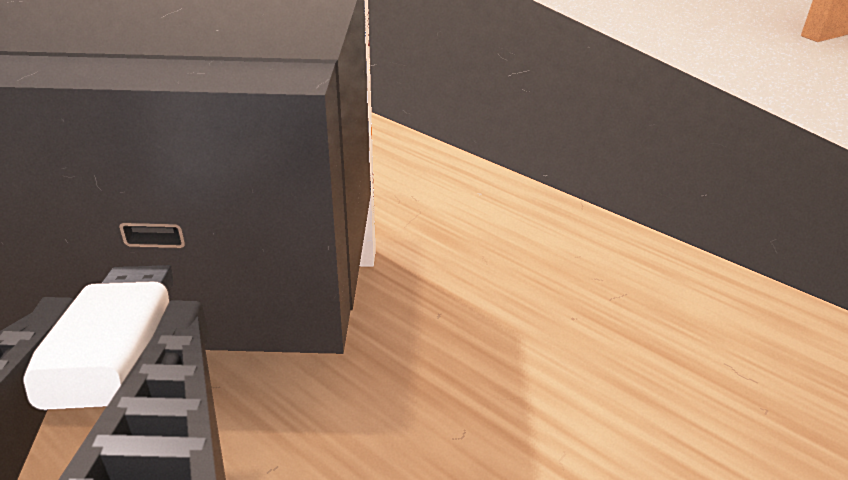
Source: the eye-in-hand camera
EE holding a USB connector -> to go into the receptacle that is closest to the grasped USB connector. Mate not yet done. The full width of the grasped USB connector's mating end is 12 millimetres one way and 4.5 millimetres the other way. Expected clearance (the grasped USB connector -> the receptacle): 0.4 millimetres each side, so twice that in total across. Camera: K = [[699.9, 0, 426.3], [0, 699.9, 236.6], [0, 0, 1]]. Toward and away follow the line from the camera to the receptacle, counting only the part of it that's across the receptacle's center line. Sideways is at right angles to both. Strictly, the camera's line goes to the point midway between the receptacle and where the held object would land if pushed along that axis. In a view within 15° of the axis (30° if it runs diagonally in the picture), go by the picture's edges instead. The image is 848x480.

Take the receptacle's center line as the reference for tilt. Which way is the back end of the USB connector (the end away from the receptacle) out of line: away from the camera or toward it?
Toward it
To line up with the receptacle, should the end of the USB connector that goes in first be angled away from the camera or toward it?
toward
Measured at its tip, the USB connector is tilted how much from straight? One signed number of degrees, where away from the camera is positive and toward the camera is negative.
+15°
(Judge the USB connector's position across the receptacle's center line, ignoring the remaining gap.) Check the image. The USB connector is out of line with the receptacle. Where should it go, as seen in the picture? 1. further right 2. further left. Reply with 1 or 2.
2
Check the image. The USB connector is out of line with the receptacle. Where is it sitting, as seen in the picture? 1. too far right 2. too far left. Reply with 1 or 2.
1
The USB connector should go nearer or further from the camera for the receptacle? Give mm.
Further, 2 mm.
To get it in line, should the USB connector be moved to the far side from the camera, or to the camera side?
To the far side from the camera, 2 mm.
